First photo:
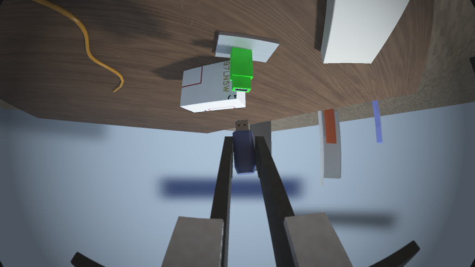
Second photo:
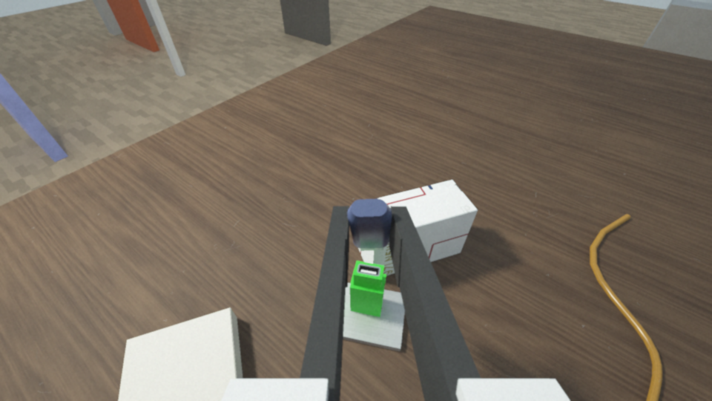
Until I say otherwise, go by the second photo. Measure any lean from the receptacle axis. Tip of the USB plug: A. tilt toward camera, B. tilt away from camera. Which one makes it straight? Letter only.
A
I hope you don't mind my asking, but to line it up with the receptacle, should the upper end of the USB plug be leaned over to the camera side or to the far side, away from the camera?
Far side
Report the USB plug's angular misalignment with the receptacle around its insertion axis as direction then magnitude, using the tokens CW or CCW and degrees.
CCW 12
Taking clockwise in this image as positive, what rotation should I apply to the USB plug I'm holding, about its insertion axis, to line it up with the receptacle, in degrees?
+12°
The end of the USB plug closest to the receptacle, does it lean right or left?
It leans right.
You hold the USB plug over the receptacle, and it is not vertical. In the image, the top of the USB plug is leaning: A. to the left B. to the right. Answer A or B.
A
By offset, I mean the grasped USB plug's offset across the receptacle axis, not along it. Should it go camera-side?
No.
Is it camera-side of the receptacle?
Yes.
